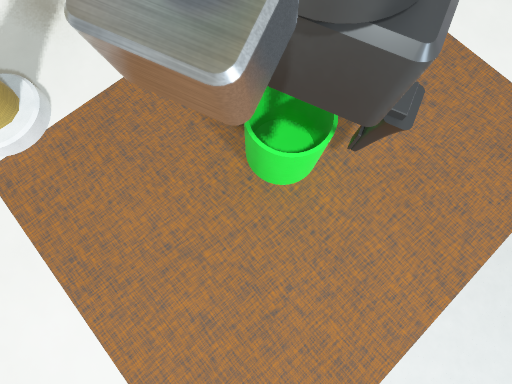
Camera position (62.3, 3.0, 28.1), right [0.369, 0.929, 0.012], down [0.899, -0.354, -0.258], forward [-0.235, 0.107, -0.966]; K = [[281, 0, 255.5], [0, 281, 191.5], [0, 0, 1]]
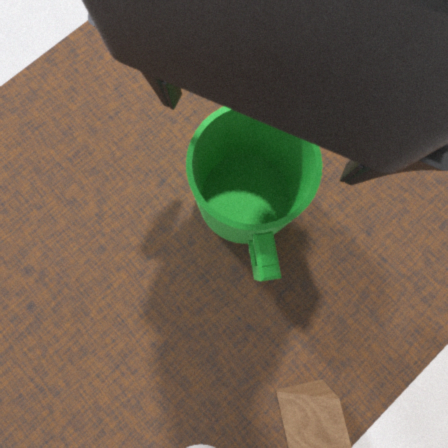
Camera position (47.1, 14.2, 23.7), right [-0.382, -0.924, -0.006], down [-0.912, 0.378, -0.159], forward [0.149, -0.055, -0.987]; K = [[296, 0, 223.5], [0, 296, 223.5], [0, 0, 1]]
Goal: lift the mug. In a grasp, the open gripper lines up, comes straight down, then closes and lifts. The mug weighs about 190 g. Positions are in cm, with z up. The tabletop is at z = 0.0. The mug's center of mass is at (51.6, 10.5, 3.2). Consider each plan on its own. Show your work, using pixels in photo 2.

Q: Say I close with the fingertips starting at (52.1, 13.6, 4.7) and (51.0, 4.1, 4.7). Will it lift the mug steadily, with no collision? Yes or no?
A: Open fingertips: (204, 198) and (342, 158)
Their height above the table: 4.7 cm
Way in: a finger hits the mug at (198, 188).
Answer: No

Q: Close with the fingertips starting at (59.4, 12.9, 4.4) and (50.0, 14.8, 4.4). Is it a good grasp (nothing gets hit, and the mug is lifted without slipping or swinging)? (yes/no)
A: Open fingertips: (175, 103) and (199, 235)
Their height above the table: 4.4 cm
Way in: clear.
The fingers overlap it by 3.3 cm from their tips.
They only catch its edge, so the first finger pushes it aside.
Answer: no
